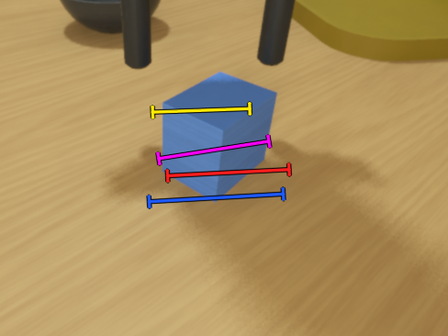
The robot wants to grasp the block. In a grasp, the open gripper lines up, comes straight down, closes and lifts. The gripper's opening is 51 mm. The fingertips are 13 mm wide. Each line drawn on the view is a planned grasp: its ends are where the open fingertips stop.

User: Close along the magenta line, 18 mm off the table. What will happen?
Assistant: It slips out as the fingers close.
